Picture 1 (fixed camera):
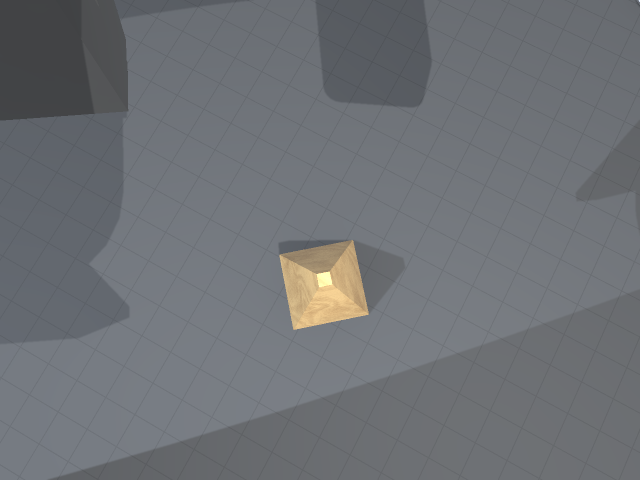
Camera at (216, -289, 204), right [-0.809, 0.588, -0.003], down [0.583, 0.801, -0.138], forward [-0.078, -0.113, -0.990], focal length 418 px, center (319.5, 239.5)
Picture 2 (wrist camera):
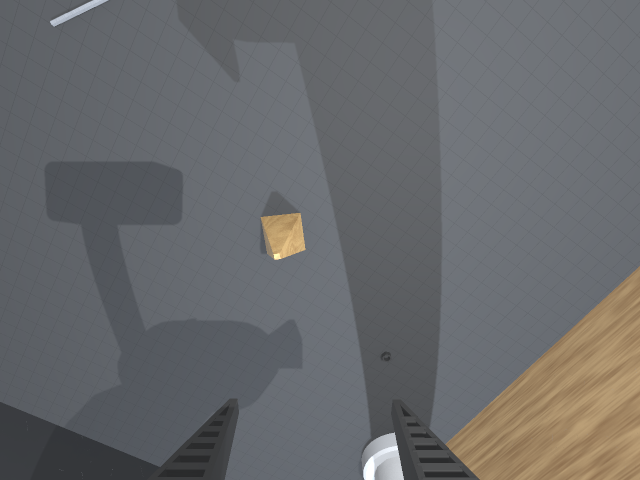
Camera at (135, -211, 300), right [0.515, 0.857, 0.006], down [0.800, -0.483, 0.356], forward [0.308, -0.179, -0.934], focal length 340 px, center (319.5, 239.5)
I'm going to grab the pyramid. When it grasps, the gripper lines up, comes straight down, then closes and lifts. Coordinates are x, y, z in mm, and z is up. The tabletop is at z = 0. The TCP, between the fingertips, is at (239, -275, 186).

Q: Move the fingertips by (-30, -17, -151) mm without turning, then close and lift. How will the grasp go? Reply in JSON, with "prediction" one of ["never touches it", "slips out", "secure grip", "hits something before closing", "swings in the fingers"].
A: {"prediction": "secure grip"}

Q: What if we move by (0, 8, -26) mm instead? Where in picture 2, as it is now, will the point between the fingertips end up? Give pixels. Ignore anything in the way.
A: (328, 357)

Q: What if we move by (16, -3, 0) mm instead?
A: (328, 430)

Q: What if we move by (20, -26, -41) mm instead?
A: (296, 389)

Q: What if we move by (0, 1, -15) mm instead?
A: (316, 380)

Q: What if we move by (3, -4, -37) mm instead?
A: (312, 358)

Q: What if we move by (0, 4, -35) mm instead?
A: (322, 350)

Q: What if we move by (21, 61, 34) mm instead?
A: (500, 456)
